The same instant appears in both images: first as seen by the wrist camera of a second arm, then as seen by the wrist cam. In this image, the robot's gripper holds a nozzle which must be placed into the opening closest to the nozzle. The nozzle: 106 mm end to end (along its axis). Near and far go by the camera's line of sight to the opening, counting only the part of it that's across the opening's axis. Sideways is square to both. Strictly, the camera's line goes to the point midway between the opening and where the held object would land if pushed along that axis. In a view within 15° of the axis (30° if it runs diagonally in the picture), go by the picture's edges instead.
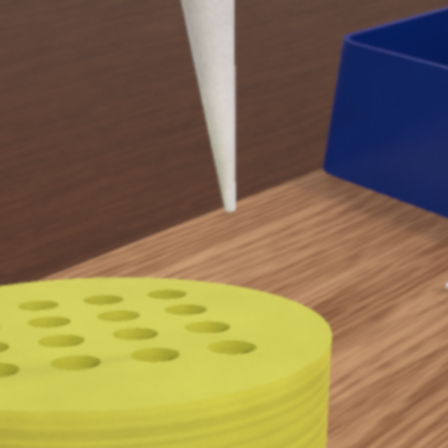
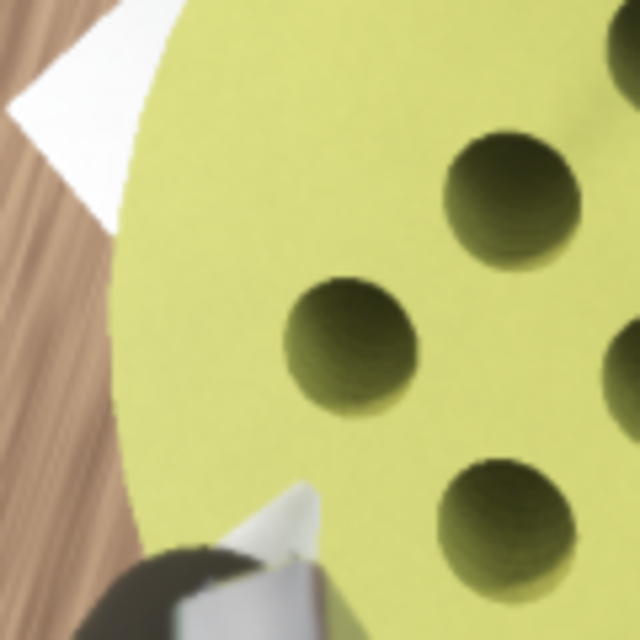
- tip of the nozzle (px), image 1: [230, 210]
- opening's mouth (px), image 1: [232, 347]
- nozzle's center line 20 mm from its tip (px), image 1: [219, 110]
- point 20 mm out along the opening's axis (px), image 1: [233, 254]
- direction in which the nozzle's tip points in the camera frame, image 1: [0.17, 0.87, 0.46]
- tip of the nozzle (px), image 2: [303, 499]
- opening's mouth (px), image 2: [350, 347]
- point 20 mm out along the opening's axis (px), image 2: [311, 444]
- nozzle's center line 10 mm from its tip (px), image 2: [286, 534]
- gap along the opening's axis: 29.1 mm
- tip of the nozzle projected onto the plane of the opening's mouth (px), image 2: [361, 350]
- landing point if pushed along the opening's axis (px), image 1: [228, 346]

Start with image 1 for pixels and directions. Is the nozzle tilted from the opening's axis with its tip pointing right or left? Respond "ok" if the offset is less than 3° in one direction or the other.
right

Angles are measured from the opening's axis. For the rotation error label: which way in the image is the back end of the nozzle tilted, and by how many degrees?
Left, 7°

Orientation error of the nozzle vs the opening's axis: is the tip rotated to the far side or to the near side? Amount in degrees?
far side, 8°

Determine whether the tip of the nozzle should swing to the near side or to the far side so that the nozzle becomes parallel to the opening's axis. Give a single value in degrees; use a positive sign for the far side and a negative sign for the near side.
-8

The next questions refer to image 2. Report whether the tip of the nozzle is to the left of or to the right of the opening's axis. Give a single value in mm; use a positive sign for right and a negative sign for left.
0.8

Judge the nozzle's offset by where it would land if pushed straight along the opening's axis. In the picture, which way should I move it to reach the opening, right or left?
left
